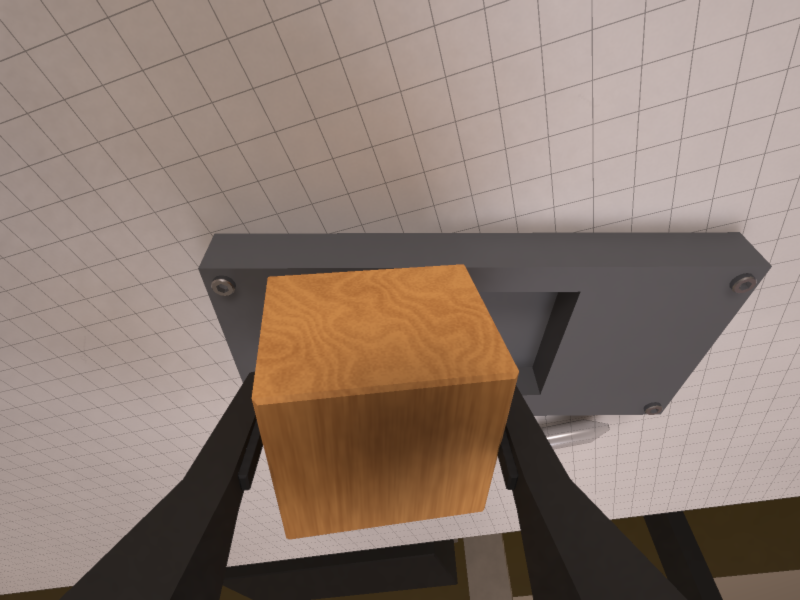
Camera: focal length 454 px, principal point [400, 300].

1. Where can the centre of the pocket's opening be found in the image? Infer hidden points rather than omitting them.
[479, 350]
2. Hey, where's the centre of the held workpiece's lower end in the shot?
[369, 341]
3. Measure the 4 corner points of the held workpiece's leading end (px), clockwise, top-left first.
[272, 277], [459, 265], [444, 390], [294, 406]
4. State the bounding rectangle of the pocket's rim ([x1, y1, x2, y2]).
[398, 291, 580, 396]
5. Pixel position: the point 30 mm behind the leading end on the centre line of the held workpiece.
[384, 430]
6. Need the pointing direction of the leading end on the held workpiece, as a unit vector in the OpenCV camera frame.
[-0.16, -0.59, 0.79]
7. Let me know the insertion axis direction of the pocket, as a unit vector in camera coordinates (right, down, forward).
[-0.02, -0.70, 0.72]
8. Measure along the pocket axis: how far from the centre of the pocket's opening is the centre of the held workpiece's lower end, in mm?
11 mm
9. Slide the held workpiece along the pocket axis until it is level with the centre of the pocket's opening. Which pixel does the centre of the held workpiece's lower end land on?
[371, 312]
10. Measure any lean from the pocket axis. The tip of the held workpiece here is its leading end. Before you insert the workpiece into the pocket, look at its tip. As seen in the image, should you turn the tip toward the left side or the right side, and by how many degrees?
The right side, 9 degrees
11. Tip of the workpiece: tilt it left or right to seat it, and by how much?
Right by 9°
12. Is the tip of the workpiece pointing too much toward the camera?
No
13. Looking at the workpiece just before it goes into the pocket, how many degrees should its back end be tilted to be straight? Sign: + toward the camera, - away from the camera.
-7°
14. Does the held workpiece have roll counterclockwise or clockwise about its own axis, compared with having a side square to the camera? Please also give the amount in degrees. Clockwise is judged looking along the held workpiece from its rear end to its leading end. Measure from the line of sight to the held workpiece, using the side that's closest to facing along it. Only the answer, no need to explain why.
Clockwise, 6°
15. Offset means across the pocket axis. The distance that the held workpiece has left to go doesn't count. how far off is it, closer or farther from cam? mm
closer, 21 mm
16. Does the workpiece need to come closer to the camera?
No.
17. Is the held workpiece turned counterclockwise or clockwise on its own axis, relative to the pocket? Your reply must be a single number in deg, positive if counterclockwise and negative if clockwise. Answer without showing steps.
-2
